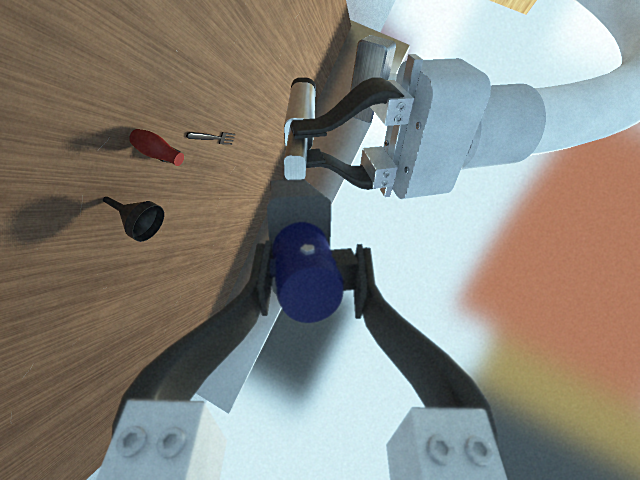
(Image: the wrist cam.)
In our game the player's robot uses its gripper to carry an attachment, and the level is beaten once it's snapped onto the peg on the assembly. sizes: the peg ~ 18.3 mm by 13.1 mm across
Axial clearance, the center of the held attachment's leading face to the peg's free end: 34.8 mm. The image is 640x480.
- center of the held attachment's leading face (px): [288, 201]
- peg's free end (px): [294, 168]
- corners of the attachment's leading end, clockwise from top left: [269, 180], [306, 178], [306, 220], [272, 222]
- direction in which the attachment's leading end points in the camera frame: [-0.17, -0.46, 0.87]
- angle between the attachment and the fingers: 20.2°
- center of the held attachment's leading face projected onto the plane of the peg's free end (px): [293, 165]
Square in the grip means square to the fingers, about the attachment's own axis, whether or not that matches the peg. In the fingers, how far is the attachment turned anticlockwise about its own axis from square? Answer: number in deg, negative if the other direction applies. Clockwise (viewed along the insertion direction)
1.6
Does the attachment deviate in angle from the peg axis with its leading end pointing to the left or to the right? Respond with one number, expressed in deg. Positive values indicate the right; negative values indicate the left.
-7.6
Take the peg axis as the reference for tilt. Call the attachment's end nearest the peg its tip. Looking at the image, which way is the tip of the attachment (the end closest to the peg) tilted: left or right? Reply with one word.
left
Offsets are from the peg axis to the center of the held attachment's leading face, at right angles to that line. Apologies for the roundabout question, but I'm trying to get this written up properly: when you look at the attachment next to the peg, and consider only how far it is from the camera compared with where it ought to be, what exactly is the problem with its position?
It's too close to the camera
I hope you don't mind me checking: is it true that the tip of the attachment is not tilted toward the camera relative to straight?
Yes
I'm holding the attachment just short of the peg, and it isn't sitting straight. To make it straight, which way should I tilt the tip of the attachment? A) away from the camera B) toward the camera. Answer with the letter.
B
